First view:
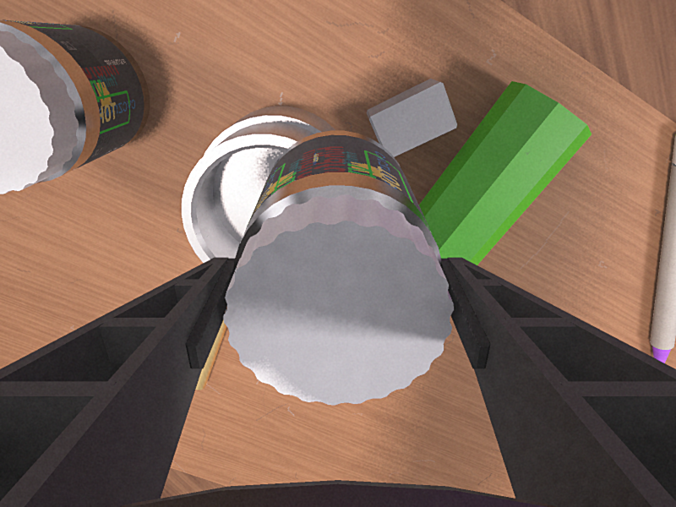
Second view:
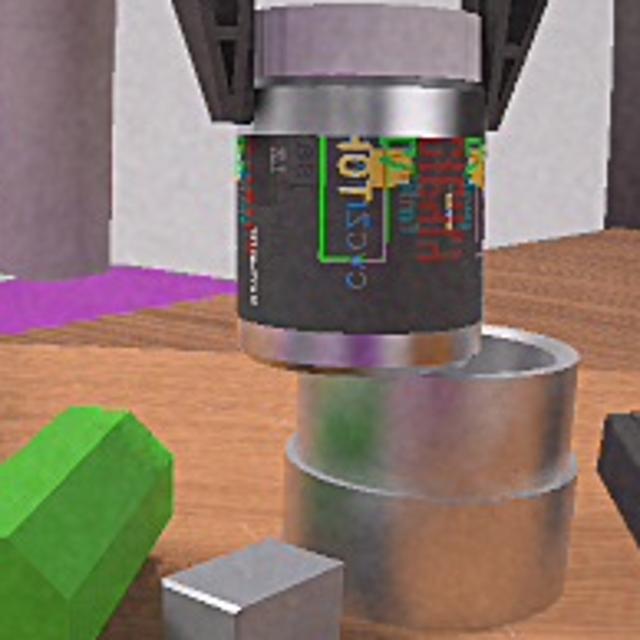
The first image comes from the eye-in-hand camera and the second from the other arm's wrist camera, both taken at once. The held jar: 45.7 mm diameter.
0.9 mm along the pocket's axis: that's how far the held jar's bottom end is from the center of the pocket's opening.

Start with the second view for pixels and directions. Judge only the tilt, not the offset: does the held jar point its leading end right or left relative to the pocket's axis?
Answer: right
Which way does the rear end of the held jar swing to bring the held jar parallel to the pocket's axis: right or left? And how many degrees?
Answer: 1.5° right
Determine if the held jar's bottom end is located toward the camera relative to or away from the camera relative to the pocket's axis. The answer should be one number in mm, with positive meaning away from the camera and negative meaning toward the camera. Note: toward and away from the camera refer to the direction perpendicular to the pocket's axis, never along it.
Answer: -18.3
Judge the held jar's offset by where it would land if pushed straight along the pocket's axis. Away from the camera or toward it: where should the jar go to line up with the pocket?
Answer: Away from it
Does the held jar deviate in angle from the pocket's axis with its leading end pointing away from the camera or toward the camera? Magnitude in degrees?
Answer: 1.6° toward
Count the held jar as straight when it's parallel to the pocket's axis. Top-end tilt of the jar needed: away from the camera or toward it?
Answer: The top end needs tilting 1.6° toward the camera.
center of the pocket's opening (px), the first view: [268, 221]
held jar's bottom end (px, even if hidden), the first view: [336, 201]
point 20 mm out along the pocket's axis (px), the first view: [258, 248]
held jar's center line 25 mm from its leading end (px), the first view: [337, 235]
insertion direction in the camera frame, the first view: [0.00, -0.45, 0.89]
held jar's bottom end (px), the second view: [358, 354]
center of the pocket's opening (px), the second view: [439, 344]
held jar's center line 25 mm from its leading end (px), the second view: [360, 222]
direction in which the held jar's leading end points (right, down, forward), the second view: [0.01, 0.98, 0.22]
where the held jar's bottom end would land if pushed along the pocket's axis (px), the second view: [357, 359]
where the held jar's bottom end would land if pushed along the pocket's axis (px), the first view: [336, 200]
